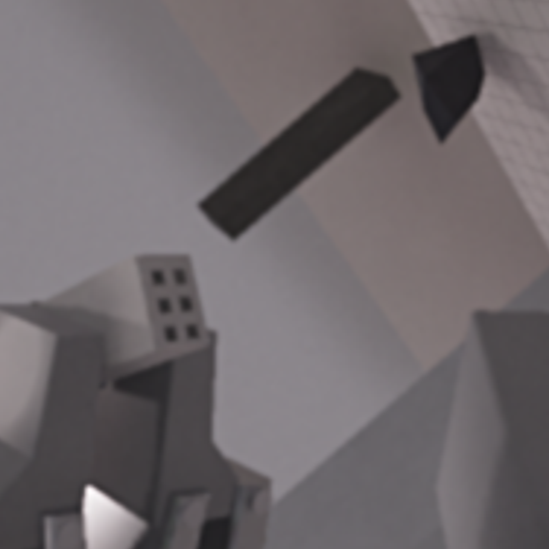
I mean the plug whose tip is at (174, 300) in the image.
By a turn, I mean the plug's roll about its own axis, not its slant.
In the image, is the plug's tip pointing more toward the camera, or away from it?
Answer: Toward
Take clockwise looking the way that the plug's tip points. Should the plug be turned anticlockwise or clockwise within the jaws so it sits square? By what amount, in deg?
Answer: Anticlockwise, 4 deg
